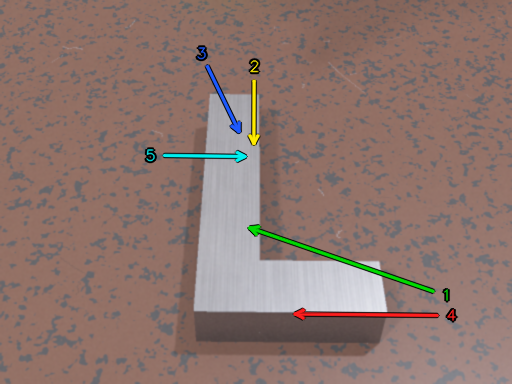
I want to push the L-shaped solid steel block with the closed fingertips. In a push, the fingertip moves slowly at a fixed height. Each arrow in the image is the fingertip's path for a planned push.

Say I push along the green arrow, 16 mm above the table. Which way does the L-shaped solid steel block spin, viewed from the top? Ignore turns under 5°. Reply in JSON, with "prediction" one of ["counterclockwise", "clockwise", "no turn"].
{"prediction": "clockwise"}
